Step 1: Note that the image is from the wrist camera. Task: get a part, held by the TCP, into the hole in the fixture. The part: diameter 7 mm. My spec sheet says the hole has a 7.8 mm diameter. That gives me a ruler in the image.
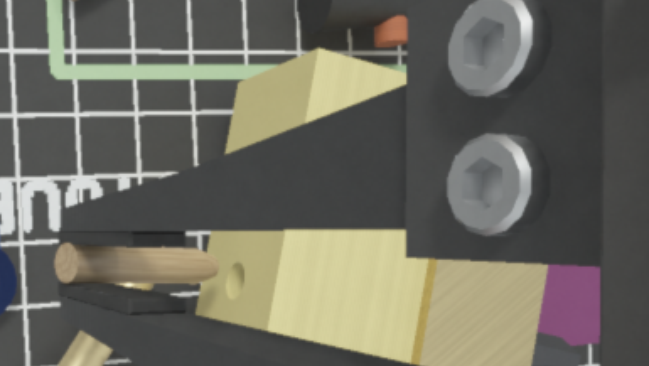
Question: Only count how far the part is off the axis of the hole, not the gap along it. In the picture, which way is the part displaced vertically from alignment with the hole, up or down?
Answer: Up

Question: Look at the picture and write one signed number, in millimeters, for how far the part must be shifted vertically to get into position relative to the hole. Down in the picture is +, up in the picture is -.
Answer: +1.8 mm

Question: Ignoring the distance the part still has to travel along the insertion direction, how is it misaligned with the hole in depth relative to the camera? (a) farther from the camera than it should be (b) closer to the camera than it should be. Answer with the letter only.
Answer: a

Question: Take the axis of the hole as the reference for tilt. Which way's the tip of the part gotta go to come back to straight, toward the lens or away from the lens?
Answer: Toward

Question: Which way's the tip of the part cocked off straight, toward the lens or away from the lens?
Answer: Away

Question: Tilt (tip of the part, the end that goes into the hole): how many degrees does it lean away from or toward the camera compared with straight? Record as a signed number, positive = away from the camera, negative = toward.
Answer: 23°

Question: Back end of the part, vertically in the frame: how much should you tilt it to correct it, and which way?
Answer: 7°, up
